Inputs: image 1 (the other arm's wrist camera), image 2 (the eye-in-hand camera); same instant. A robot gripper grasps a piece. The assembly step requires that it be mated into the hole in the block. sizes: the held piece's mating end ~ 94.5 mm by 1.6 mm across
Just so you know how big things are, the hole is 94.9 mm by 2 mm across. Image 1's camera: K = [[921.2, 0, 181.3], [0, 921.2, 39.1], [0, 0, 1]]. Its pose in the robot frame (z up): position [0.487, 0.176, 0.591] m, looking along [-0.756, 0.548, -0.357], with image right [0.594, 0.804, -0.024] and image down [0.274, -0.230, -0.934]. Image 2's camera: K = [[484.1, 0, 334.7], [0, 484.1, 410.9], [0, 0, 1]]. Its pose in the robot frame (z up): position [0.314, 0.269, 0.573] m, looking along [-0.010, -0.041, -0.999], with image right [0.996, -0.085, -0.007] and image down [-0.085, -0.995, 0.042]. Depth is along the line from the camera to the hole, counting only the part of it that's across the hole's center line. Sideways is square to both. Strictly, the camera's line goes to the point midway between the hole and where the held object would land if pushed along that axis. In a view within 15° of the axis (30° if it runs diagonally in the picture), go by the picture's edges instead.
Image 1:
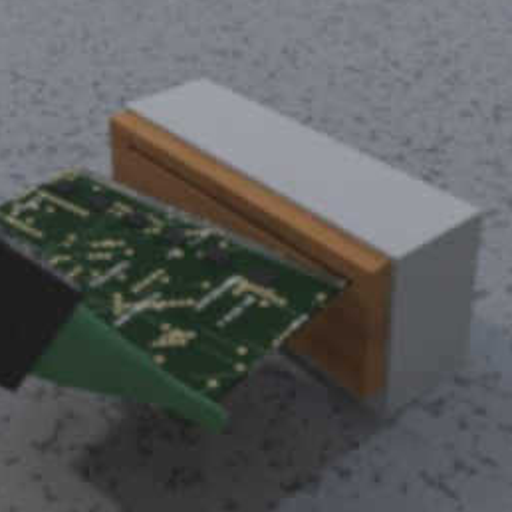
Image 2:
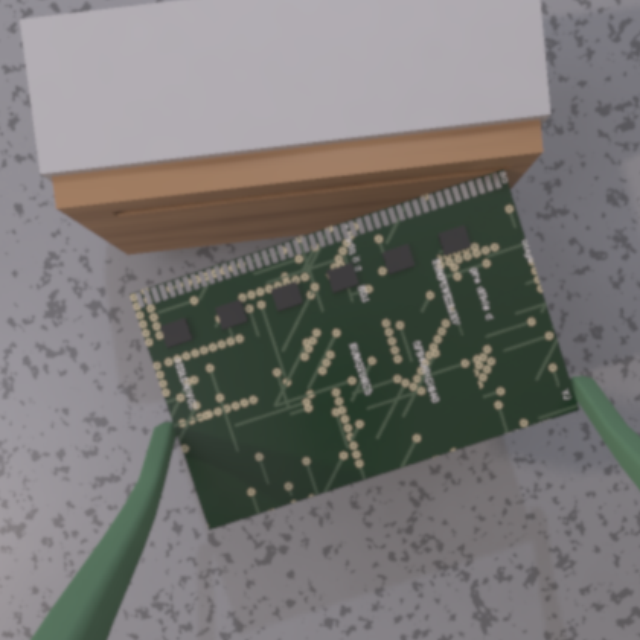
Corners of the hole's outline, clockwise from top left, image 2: (122, 211), (500, 167), (497, 171), (125, 214)
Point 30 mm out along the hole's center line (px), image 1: (137, 245)
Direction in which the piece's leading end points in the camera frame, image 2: [-0.31, -0.95, -0.02]
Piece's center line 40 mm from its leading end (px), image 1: (93, 286)
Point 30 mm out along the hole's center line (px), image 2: (324, 316)

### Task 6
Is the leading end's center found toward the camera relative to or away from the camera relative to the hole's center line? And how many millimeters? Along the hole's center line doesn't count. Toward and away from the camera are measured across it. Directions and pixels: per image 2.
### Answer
0 mm
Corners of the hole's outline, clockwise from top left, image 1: (131, 146), (345, 278), (345, 285), (132, 152)

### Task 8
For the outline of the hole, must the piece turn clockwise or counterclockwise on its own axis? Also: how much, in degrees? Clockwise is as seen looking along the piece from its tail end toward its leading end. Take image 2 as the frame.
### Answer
0.0°
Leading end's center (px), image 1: (197, 218)
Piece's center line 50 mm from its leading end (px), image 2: (379, 429)

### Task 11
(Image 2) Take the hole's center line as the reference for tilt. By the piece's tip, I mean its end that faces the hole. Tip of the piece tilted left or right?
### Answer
Left

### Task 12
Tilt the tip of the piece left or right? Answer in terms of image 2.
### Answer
Right
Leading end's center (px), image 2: (315, 232)
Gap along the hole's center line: 10 mm

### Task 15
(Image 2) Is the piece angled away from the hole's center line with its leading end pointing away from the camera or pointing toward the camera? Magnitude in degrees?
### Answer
Away, 1.0°

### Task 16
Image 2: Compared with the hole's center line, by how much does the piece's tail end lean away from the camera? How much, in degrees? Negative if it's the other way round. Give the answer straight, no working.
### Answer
-1.0
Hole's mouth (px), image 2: (310, 191)
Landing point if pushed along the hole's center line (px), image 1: (224, 206)
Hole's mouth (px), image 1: (224, 206)
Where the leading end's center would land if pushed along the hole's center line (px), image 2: (310, 191)
